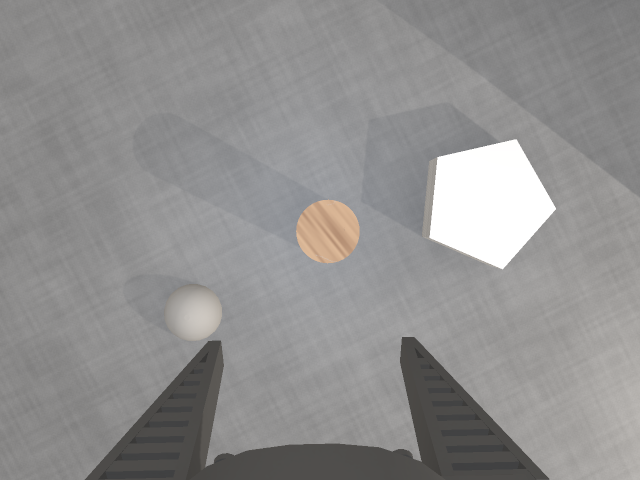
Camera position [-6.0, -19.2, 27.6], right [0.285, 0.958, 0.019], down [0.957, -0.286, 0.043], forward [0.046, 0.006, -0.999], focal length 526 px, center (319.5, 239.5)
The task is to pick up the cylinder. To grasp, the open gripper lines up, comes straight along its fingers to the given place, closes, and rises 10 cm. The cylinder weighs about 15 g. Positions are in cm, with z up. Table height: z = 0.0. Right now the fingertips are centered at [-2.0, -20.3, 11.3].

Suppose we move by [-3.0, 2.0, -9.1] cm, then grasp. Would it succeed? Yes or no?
Yes

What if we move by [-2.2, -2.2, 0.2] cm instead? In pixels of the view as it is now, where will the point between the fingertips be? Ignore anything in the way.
[222, 306]

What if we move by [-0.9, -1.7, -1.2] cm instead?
[257, 332]

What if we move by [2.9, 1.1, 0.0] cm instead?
[370, 427]
